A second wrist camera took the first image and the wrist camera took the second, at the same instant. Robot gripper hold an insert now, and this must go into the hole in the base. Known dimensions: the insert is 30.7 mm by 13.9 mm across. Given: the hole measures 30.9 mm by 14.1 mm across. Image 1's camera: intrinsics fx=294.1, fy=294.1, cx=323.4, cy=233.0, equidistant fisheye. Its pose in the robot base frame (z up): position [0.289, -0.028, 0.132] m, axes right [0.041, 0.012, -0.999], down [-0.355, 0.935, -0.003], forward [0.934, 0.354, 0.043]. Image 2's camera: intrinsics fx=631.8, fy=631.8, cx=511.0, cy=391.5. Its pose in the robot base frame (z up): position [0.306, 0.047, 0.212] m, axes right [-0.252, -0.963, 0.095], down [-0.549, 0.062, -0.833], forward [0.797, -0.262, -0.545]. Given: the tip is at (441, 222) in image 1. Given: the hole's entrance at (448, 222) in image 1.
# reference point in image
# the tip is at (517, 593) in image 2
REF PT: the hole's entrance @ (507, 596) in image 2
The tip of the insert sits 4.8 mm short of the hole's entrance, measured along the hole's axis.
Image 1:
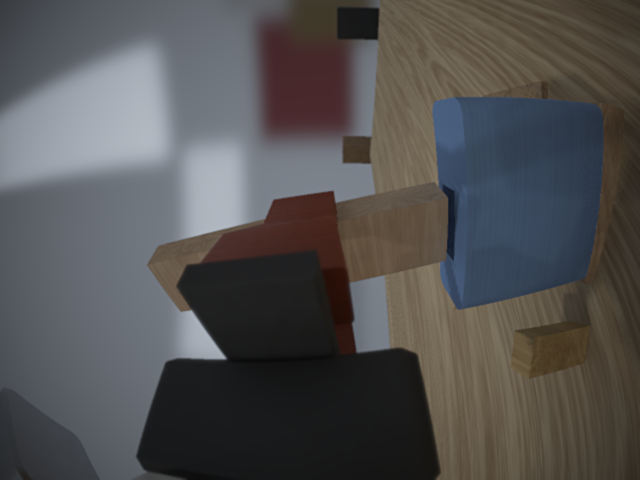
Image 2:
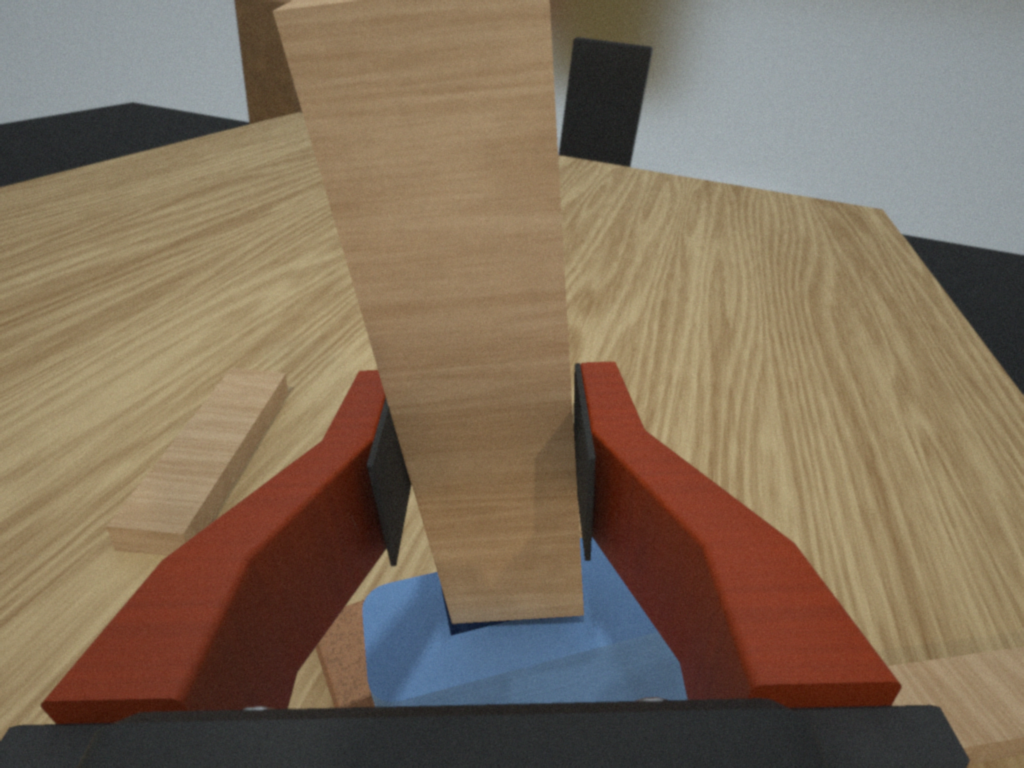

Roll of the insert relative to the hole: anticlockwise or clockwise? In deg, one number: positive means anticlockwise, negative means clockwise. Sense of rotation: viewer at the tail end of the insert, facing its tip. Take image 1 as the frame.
-15
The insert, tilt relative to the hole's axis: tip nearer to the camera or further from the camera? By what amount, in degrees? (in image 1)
Further, 1 degree
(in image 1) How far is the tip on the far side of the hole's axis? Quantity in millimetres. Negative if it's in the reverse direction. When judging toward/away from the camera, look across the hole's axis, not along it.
-4
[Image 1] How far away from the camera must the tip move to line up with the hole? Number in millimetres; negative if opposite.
4
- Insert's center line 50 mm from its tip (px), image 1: (322, 248)
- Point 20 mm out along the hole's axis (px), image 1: (404, 228)
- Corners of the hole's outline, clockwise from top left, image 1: (442, 183), (454, 191), (454, 261), (443, 248)
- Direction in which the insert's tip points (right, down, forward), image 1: [0.97, -0.21, -0.08]
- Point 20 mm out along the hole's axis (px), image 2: (502, 541)
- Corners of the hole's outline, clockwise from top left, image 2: (441, 588), (557, 560), (575, 604), (450, 635)
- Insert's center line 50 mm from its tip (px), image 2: (492, 442)
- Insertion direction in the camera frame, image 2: [0.04, 0.82, 0.58]
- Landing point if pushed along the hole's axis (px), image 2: (518, 605)
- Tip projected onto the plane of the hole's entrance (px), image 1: (451, 220)
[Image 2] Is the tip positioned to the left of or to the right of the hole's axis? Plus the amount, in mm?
Right, 3 mm
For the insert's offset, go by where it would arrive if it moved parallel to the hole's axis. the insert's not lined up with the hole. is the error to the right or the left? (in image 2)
to the right
